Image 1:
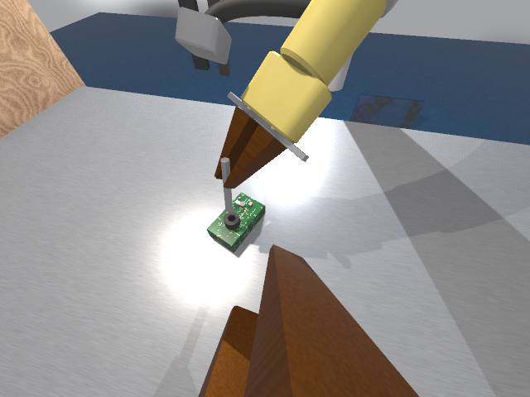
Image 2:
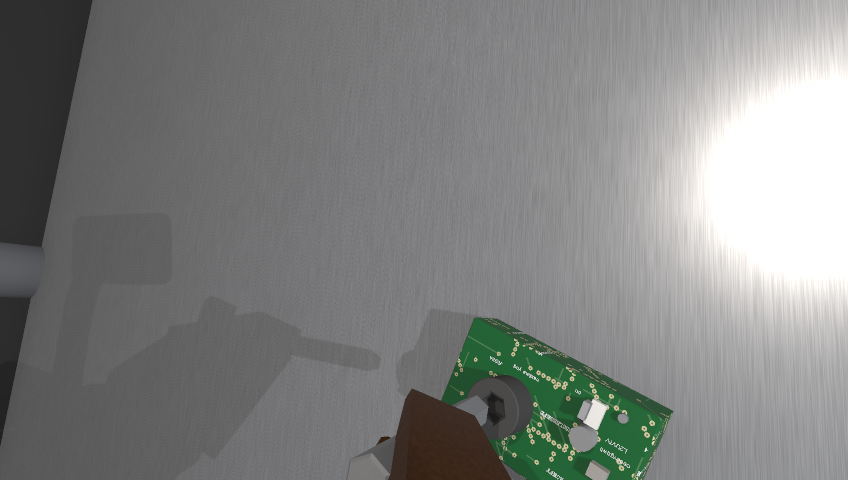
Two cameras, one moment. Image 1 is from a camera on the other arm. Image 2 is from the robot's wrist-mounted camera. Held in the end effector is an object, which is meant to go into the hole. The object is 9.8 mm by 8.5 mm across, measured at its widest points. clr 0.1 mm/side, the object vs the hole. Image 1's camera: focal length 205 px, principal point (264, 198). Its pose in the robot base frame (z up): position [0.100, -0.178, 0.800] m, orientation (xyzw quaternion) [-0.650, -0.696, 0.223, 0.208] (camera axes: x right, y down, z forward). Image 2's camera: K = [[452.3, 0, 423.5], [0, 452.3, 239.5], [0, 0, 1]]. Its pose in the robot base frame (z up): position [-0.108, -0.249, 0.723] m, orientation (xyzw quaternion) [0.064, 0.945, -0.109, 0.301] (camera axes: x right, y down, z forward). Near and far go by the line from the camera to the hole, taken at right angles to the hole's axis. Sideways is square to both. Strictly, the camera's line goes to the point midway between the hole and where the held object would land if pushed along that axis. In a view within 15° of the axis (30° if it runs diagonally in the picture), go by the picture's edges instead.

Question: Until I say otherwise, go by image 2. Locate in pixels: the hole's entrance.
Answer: (491, 408)

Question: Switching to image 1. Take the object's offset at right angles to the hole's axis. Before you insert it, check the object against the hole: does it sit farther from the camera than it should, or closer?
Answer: Farther

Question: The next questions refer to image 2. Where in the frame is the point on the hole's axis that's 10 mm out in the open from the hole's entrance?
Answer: (477, 412)

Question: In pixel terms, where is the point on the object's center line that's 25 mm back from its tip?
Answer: (449, 427)

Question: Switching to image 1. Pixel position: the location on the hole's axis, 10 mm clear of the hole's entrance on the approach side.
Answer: (230, 214)

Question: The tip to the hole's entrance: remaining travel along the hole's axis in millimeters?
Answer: 15 mm

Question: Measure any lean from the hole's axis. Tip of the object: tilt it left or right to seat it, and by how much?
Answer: Right by 7°

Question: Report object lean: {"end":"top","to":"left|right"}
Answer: {"end":"top","to":"right"}

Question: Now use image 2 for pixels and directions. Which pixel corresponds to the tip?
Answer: (474, 410)

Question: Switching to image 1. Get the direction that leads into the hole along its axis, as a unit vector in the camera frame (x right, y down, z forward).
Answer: [0.00, 0.58, 0.81]

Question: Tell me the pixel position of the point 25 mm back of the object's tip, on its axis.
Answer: (227, 194)

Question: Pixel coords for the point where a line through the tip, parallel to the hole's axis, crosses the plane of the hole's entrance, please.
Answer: (230, 216)

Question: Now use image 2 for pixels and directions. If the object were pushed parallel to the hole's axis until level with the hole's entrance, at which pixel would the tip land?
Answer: (496, 404)

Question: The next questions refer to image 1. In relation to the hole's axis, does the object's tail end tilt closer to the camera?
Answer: No

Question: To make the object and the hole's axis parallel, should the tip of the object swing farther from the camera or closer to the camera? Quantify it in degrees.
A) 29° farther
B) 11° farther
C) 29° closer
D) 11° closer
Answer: B

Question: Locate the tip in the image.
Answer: (229, 210)

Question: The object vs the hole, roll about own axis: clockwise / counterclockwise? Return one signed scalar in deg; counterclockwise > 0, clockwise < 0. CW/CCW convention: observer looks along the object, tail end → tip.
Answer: -15

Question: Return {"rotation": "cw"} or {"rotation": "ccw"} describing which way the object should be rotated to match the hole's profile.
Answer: {"rotation": "ccw"}

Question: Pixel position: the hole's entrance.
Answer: (231, 218)
